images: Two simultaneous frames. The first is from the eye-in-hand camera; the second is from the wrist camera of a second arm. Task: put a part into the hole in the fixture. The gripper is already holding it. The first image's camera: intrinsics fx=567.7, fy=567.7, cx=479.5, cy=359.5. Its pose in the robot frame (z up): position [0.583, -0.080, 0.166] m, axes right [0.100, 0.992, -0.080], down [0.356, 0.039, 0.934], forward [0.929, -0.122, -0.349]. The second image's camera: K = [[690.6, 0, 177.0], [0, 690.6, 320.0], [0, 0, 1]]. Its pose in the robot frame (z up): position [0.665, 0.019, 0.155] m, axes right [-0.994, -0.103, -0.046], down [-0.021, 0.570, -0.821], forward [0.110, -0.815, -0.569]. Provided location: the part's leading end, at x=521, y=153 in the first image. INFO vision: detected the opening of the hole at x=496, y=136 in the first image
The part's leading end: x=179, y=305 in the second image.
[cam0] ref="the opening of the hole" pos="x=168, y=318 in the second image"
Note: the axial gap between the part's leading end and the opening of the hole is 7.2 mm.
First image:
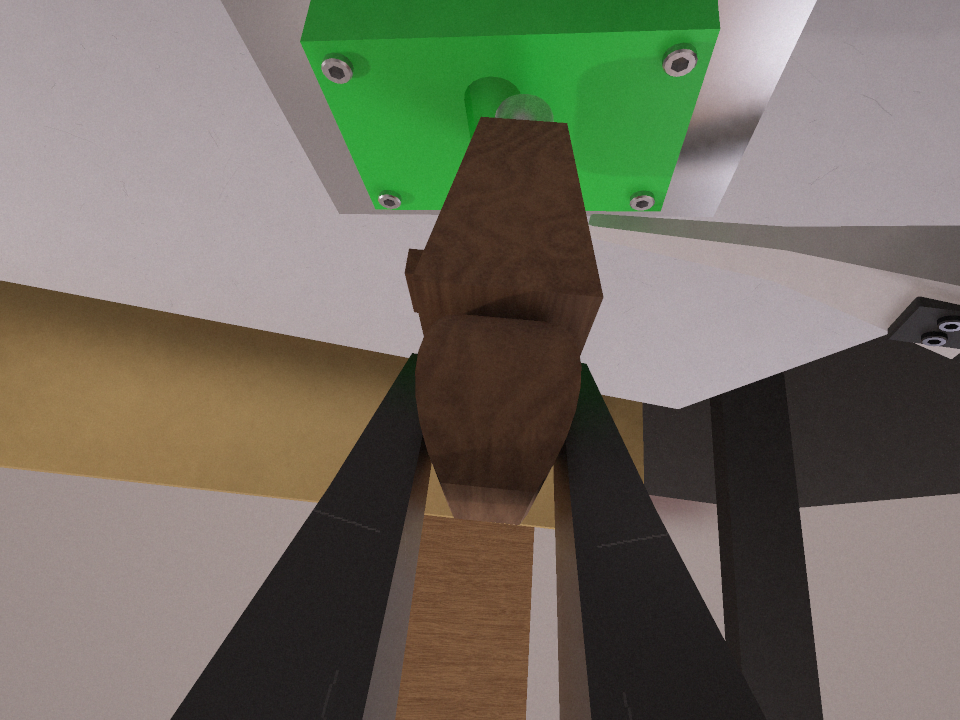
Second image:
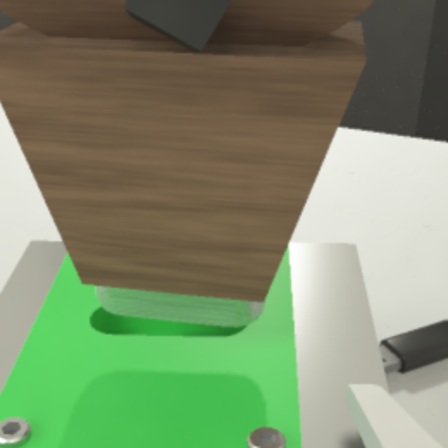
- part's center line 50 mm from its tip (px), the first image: x=499, y=376
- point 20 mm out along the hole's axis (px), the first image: x=489, y=213
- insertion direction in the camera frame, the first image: [0.08, -0.93, 0.35]
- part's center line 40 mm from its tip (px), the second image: x=179, y=86
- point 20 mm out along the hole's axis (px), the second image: x=162, y=229
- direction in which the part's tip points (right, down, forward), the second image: [0.00, 0.83, 0.56]
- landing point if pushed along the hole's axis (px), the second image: x=181, y=336
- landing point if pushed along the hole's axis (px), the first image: x=523, y=125
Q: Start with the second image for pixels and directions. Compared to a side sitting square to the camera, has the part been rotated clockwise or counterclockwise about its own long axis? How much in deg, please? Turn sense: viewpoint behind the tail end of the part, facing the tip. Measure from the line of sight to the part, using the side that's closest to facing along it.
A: clockwise, 11°
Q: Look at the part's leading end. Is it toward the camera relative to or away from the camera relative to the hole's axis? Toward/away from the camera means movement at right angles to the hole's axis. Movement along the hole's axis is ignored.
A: toward
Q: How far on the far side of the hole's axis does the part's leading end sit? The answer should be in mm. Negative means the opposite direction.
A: -6
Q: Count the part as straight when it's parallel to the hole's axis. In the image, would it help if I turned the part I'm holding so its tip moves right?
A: Yes
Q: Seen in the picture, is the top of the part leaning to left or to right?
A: right
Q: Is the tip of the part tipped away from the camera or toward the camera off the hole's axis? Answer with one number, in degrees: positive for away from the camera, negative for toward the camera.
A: -1
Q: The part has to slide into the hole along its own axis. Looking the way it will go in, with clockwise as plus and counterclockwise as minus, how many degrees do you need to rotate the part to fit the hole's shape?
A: -5°
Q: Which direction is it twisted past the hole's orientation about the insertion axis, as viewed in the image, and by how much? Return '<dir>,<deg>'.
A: clockwise,5
